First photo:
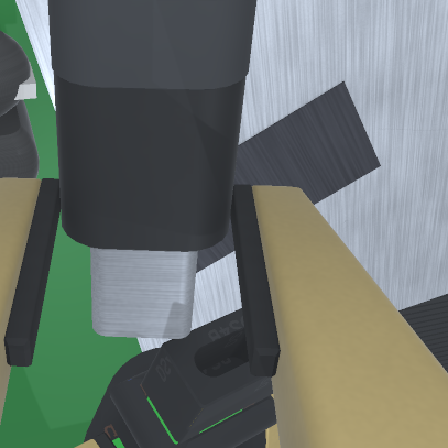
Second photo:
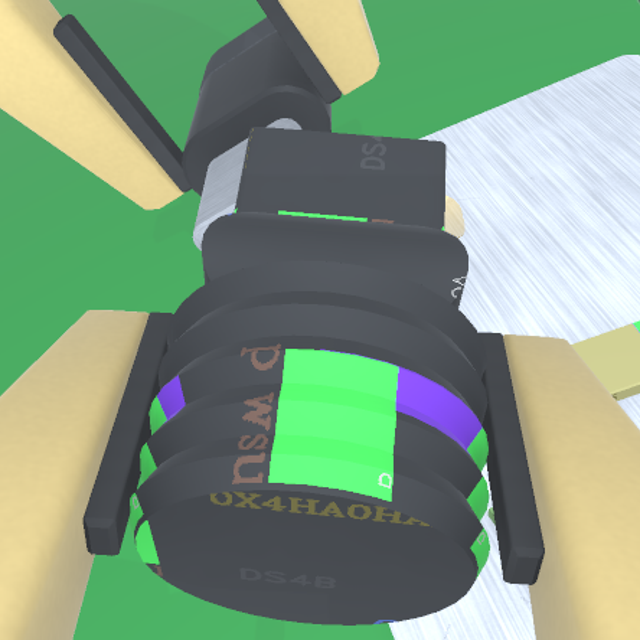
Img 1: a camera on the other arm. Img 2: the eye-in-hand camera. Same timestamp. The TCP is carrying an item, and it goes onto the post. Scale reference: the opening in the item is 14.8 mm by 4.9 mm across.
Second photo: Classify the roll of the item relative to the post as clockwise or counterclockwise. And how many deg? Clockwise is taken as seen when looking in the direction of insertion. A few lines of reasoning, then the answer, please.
Across its leading end, its midline runs from [251, 162] to [440, 177]
Matched to the post, that would run from [269, 201] to [429, 134]
So it's rolled about 35° clockwise
=> 35° clockwise
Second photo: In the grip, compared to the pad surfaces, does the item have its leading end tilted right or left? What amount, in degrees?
2° right
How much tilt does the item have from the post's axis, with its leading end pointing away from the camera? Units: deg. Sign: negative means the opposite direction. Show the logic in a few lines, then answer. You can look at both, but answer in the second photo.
If it were straight, the item would be seen about 26° from end-on
It's seen about 44° from end-on
Its back end leans 44 - 26 = 18° away from the camera, so its leading end points towards the camera
=> -18
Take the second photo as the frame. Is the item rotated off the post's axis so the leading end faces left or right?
right
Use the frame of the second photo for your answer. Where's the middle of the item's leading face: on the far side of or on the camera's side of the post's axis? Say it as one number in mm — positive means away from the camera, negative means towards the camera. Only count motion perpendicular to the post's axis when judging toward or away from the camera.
-8.7
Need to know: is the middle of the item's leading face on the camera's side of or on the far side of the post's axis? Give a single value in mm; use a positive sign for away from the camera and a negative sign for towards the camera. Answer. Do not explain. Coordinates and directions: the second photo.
-8.7
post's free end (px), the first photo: [141, 331]
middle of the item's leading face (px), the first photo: [236, 348]
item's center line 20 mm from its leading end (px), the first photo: [195, 407]
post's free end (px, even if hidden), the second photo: [244, 223]
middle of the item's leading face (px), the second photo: [345, 169]
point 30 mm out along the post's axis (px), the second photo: [221, 385]
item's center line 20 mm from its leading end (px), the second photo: [329, 314]
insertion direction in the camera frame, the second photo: [0.03, -0.60, 0.80]
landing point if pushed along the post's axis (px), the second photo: [344, 160]
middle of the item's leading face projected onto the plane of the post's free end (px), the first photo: [237, 337]
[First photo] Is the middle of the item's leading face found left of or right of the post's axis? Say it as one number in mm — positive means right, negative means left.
14.0
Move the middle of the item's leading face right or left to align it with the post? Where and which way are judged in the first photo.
left
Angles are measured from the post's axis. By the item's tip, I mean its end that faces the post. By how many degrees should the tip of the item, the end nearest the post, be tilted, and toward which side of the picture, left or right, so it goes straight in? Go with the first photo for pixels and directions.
15° to the left
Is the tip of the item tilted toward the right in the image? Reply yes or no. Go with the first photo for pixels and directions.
yes
